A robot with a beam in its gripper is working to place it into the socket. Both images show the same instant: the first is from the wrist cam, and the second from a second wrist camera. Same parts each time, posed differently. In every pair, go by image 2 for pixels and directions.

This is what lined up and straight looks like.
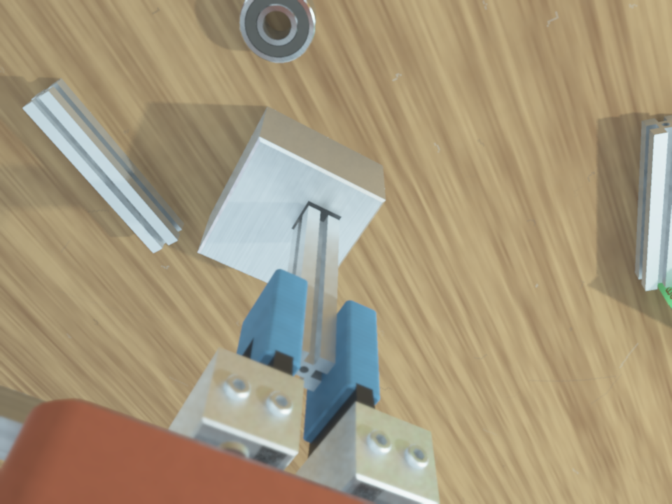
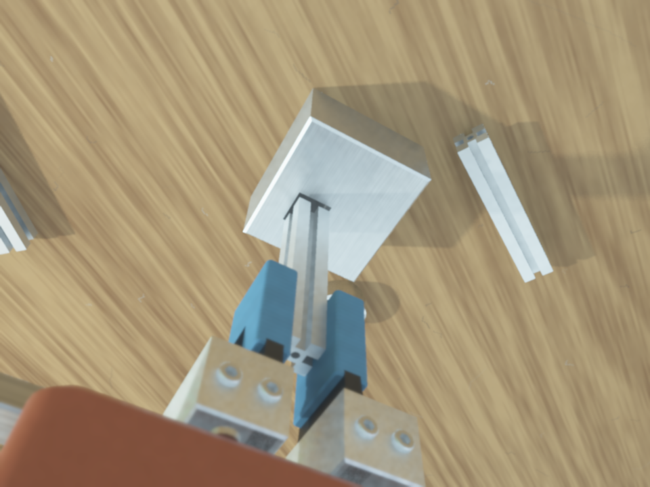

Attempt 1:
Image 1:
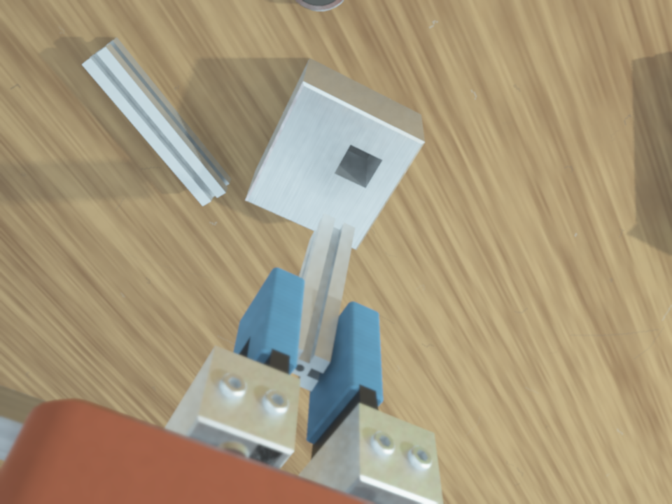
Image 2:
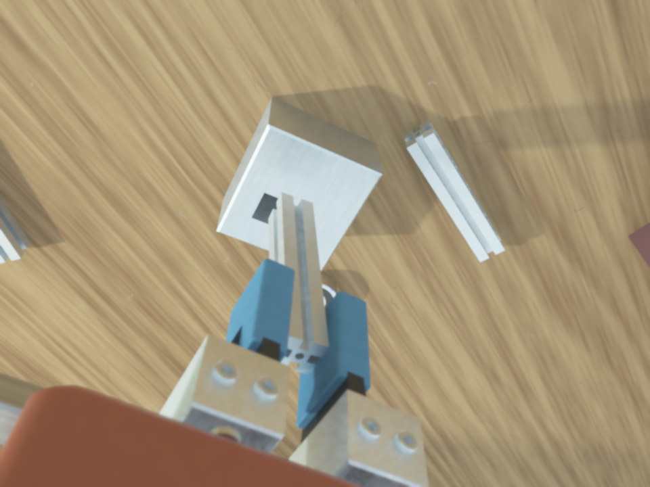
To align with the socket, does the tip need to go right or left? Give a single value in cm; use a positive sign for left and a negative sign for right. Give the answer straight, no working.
0.54
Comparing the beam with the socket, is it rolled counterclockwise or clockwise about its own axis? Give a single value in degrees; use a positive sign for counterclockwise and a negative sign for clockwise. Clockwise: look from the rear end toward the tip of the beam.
2
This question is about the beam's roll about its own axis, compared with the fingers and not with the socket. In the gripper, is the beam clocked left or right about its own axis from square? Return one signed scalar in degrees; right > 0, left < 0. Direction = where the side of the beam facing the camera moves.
-4
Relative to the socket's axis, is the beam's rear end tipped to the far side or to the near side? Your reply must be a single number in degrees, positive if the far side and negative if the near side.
1
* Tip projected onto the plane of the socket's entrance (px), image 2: (292, 178)

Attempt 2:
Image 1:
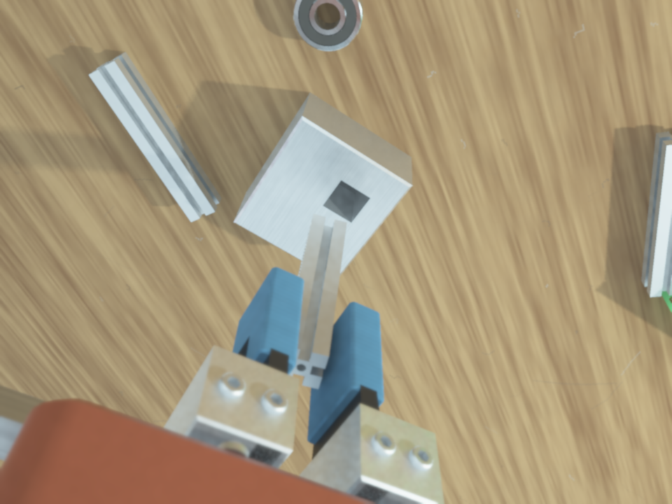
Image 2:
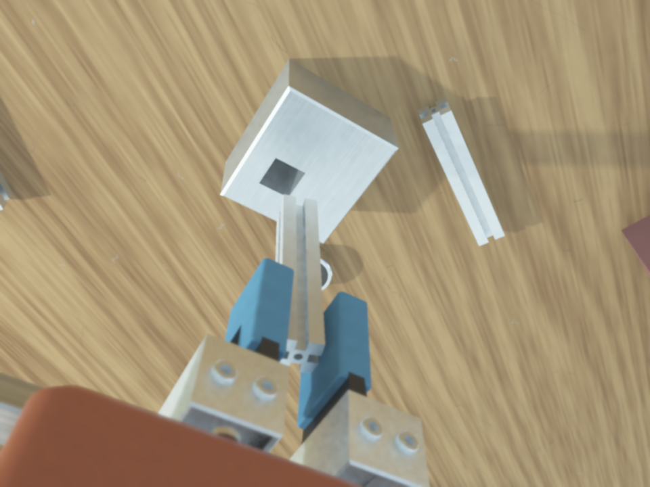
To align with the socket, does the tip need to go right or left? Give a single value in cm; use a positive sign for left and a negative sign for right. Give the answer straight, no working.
0.46
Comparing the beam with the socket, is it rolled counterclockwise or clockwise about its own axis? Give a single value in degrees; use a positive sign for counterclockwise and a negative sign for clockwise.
18
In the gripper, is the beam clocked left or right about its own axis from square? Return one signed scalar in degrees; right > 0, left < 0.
-15
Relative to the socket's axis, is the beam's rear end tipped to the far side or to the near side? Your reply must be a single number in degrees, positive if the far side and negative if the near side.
0
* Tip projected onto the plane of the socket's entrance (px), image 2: (296, 177)

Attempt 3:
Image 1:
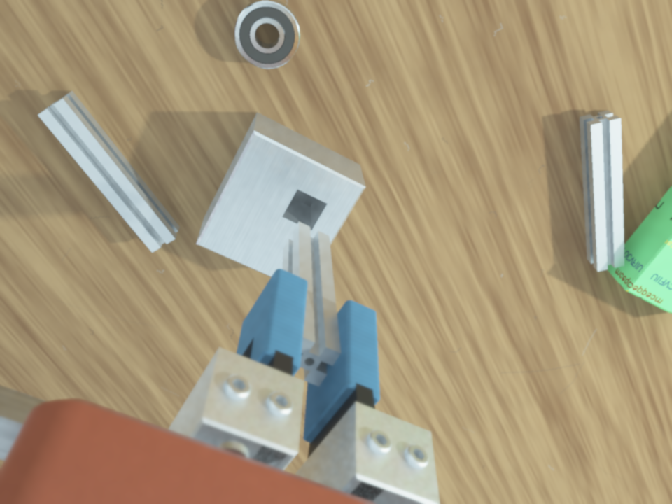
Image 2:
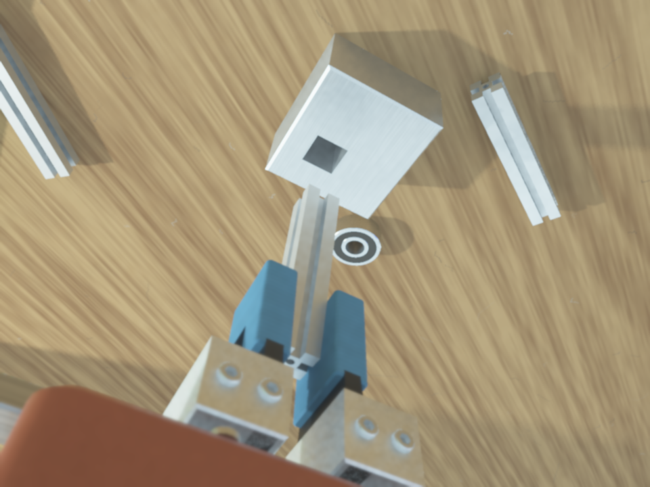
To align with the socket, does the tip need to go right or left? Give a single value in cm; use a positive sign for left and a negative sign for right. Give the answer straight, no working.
-0.01
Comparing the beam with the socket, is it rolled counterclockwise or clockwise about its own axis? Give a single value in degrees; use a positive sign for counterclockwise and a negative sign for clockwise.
0
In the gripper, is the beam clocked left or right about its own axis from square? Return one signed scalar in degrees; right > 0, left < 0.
0
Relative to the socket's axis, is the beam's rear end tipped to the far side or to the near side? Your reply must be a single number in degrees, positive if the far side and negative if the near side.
0
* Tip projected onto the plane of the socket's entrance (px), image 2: (324, 155)

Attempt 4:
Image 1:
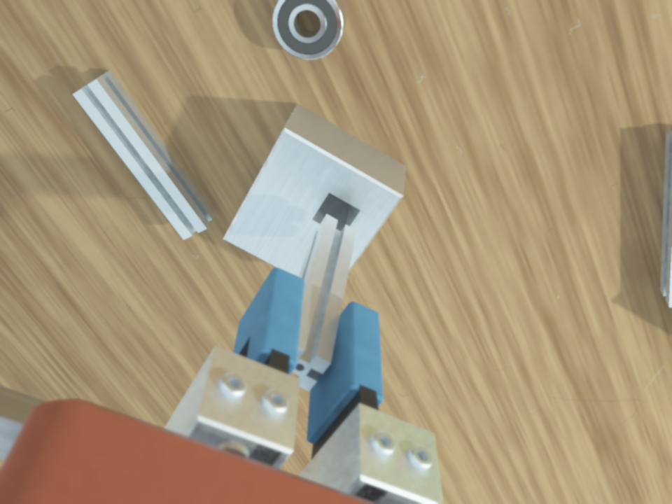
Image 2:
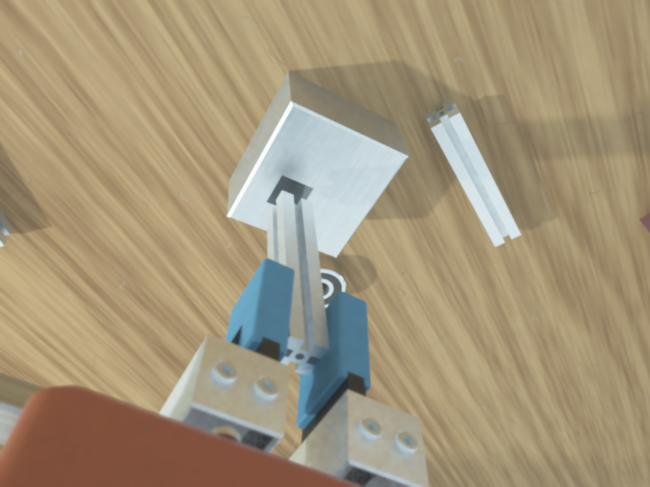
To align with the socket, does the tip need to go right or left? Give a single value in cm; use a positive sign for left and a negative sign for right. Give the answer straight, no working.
-0.04
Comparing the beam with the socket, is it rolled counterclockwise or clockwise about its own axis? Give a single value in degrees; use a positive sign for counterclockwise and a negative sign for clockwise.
0
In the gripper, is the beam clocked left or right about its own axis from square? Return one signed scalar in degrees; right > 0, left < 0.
0
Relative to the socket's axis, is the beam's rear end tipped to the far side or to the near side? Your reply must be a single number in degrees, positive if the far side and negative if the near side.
0
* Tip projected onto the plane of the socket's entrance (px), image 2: (288, 191)

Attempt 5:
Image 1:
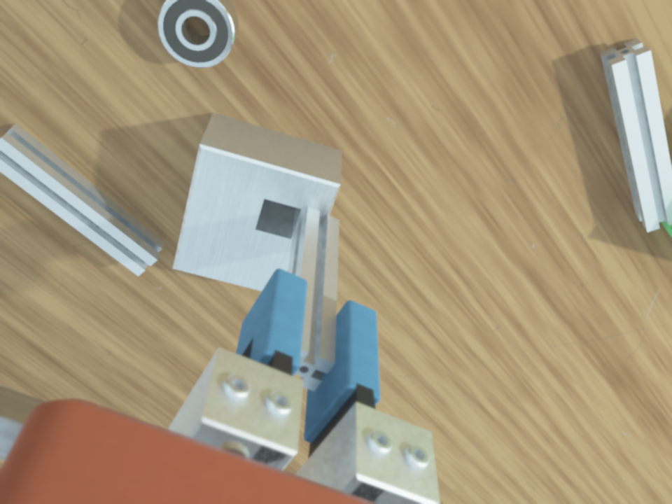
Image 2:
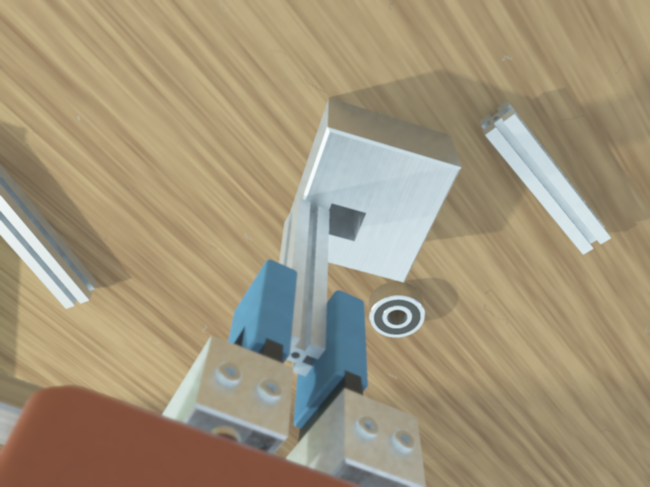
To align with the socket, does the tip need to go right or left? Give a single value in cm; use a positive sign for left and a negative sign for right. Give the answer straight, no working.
-1.10
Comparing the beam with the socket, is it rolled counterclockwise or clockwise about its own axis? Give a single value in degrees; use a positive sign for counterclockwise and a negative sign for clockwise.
-10
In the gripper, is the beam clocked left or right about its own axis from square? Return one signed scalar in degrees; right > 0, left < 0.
-1
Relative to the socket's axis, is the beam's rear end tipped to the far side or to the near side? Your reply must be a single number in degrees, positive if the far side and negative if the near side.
0
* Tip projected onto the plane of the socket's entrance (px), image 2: (306, 216)
